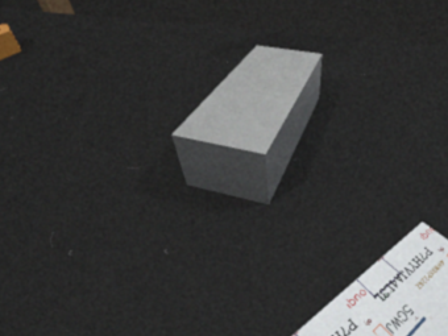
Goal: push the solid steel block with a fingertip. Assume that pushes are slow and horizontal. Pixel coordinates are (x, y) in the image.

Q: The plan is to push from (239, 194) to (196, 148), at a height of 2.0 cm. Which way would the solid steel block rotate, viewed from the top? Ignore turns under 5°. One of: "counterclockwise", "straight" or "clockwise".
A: clockwise
